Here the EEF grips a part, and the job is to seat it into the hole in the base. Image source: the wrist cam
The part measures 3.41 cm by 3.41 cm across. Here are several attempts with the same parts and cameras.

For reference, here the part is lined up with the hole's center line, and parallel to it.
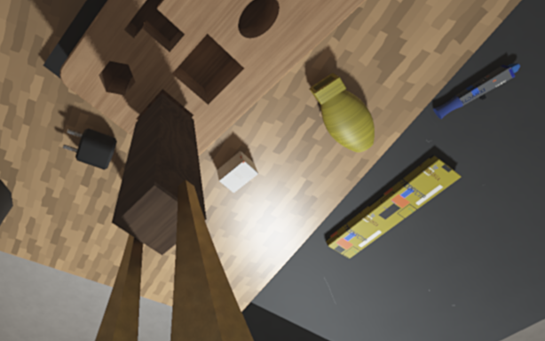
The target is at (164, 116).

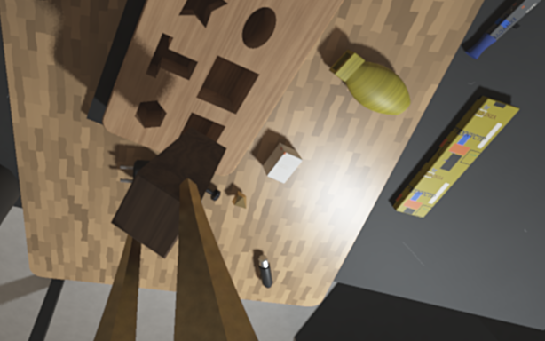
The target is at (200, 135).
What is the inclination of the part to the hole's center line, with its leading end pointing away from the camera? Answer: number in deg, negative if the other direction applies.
17
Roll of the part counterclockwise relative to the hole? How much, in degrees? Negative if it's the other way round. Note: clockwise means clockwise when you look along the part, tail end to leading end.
-2
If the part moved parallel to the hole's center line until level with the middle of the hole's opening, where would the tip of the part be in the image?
(196, 134)

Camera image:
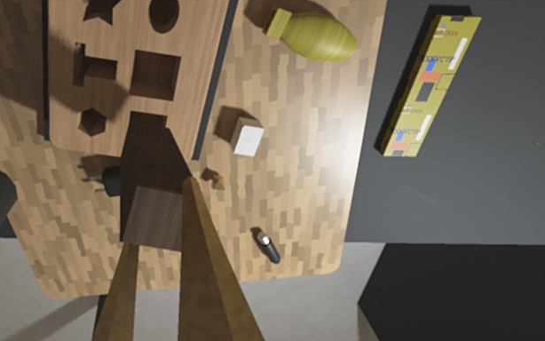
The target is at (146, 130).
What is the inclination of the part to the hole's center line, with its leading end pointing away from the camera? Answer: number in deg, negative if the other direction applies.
10
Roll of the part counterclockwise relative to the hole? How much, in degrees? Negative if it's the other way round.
-7
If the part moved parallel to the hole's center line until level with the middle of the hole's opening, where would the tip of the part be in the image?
(145, 126)

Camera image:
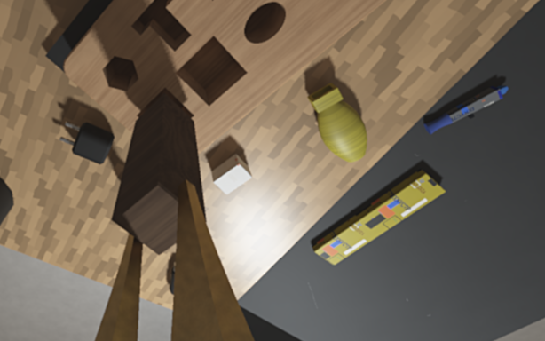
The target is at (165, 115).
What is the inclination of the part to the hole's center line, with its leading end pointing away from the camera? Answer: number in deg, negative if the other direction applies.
0
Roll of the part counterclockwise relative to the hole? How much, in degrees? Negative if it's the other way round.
0
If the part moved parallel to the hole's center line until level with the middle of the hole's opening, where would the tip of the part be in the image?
(165, 115)

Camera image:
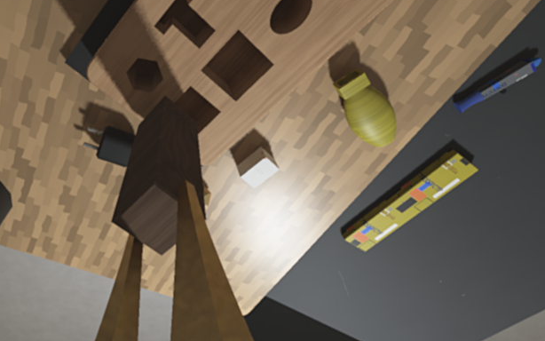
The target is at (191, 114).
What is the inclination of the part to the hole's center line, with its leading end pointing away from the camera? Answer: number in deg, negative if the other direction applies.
2
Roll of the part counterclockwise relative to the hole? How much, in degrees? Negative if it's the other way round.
0
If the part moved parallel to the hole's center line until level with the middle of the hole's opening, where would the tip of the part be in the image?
(167, 119)
